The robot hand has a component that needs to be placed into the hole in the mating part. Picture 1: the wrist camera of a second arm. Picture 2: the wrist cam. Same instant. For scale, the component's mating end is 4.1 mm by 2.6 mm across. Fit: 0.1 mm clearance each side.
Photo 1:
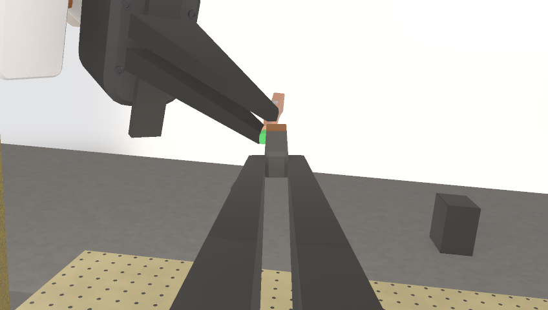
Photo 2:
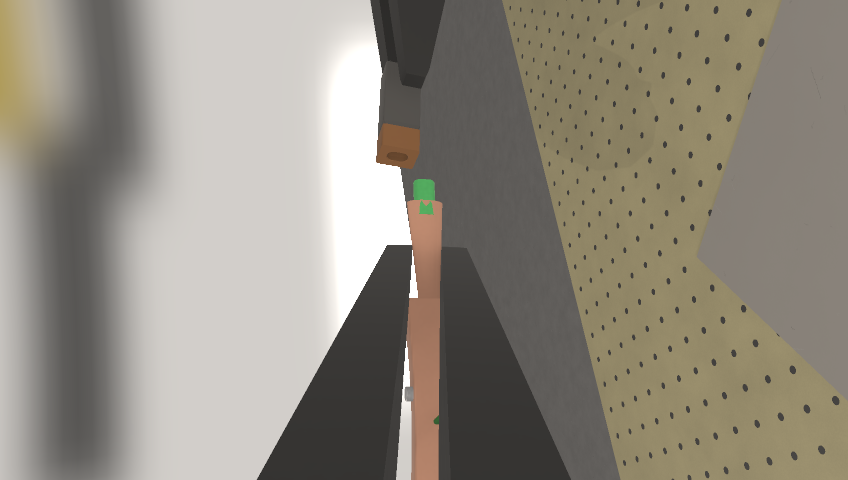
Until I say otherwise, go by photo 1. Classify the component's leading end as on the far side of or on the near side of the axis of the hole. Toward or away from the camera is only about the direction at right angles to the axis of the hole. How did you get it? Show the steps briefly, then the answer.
Photo 1: tip at (262, 138), hole at (276, 135)
Photo 2: tip at (423, 182), hole at (397, 157)
Let g be the gap along the axis, d the offset away from photo 1's camera, and s the offset to the right in photo 1
s ≈ -4.4 mm
In photo 1 it looks -1.1 mm out along the axis: 0.35 g - 0.94 d - 0.04 s = -1.1
In photo 2 it looks 4.6 mm out along the axis: 0.8 g + 0.1 d + 0.6 s = 4.6
Solving: g = 8.5 mm, d = 4.5 mm
Final answer: far side
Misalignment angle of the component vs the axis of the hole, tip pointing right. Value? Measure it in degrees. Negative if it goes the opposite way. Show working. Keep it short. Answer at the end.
Tip at (262, 138)
50 mm back along its center line: (276, 107)
If it were straight, that would be at (266, 98)
The difference has a component of 10.5 px right
At about 2.24 px/mm, that's 10.5 / 2.24 = 4.7 mm
Its rear end leans asin(4.7 / 50) = 5° that way, so its tip points left
Final answer: -5
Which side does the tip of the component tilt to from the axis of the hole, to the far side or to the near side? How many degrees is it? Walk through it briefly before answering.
Tip at (262, 138)
50 mm back along its center line: (276, 107)
If it were straight, that would be at (266, 98)
The difference has a component of 8.3 px to the far side
At about 2.16 px/mm, that's 8.3 / 2.16 = 3.8 mm
Its rear end leans asin(3.8 / 50) = 4° that way, so its tip points to the near side
Final answer: near side, 4 degrees
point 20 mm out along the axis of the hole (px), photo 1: (276, 116)
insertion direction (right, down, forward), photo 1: [0.00, 0.39, -0.92]
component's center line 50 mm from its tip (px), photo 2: (436, 447)
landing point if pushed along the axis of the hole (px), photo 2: (424, 147)
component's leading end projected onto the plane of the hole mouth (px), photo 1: (262, 148)
